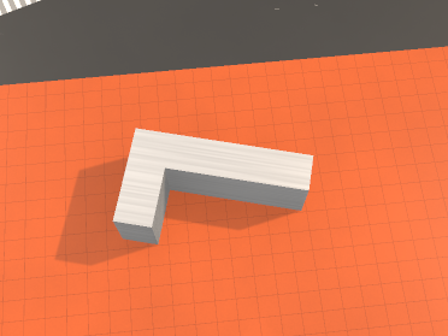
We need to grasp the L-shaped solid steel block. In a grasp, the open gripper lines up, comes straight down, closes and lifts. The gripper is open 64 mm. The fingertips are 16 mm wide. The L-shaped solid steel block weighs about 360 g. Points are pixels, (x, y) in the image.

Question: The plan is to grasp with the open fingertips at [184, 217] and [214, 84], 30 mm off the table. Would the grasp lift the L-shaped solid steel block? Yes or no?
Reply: No
